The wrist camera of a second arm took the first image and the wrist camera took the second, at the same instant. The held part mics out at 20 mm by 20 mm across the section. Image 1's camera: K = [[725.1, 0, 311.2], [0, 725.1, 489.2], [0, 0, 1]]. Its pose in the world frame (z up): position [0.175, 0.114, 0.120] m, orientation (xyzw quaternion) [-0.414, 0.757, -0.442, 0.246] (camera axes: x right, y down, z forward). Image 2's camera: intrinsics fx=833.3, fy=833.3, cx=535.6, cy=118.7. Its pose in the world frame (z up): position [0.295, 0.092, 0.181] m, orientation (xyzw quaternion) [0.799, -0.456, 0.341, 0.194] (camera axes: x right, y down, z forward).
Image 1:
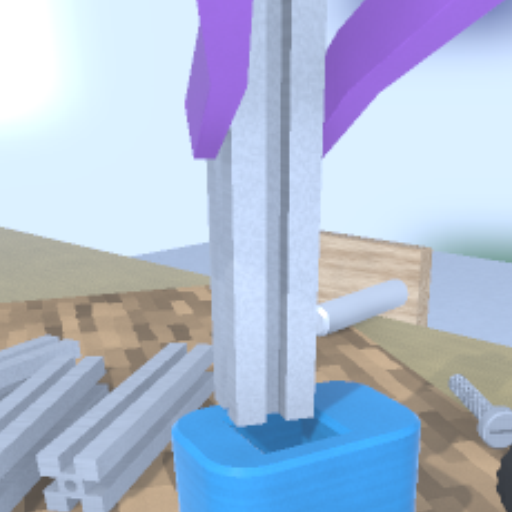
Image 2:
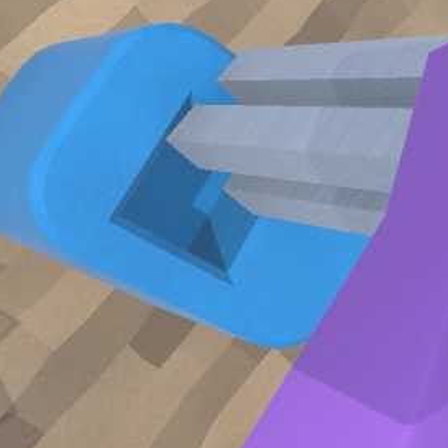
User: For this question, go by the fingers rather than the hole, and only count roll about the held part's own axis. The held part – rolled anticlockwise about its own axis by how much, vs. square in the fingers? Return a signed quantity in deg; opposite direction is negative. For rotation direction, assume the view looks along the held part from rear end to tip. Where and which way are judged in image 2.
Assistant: 0
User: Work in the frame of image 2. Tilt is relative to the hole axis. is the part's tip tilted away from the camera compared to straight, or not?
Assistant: no
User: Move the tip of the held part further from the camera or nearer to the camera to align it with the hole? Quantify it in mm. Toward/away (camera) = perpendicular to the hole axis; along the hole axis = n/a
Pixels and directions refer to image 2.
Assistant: nearer, 5 mm
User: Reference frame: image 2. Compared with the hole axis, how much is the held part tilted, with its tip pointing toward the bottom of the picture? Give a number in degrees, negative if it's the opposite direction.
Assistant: -1
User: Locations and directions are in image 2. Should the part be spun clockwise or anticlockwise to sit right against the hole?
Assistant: anticlockwise
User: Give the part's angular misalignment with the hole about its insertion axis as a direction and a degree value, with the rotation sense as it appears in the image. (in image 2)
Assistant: clockwise 8 deg
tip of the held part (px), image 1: (262, 407)
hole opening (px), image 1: (285, 424)
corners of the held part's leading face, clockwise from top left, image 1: (214, 398), (285, 390), (313, 417), (237, 426)
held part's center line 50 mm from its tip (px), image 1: (262, 199)
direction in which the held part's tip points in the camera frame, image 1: [-0.03, 0.88, 0.47]
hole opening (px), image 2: (213, 190)
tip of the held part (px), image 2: (247, 132)
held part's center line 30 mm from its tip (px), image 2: (353, 138)
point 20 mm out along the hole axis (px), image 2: (274, 197)
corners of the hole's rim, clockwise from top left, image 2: (195, 103), (291, 167), (232, 273), (123, 216)
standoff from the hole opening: 1 mm
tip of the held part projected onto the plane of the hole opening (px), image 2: (245, 132)
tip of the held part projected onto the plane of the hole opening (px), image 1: (263, 409)
